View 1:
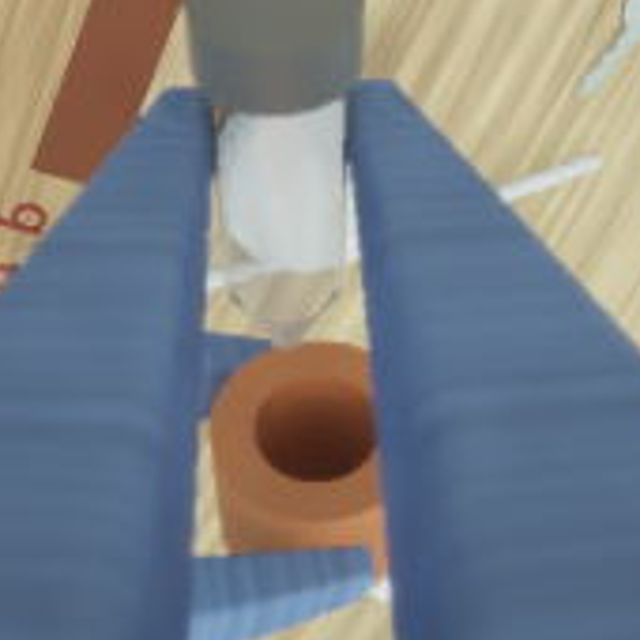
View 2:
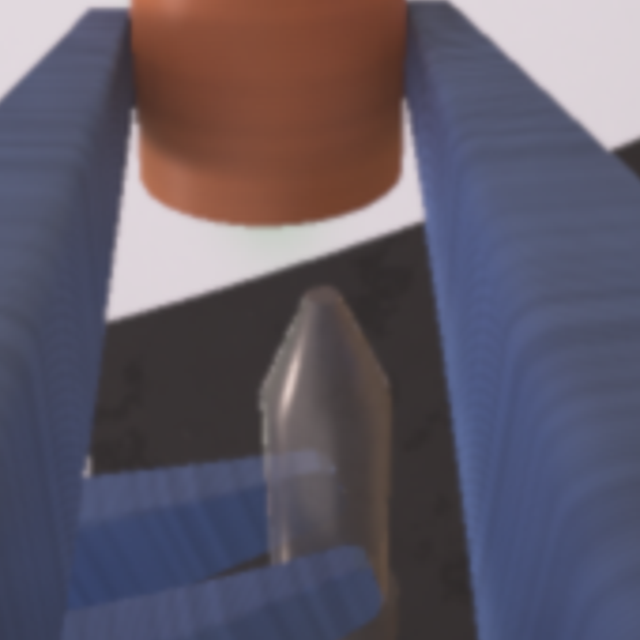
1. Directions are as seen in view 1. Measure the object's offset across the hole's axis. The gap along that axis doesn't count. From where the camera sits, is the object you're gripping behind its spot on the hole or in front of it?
Behind

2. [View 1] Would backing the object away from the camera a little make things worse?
Yes

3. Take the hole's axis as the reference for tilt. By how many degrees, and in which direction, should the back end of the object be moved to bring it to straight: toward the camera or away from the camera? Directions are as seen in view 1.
2°, toward the camera

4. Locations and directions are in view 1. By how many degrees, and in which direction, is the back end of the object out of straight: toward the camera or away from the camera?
2°, away from the camera

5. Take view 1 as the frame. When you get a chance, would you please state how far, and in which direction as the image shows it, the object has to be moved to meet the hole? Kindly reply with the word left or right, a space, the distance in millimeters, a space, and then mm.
right 4 mm

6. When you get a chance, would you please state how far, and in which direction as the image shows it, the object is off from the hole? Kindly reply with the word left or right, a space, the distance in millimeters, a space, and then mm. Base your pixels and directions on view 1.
left 4 mm
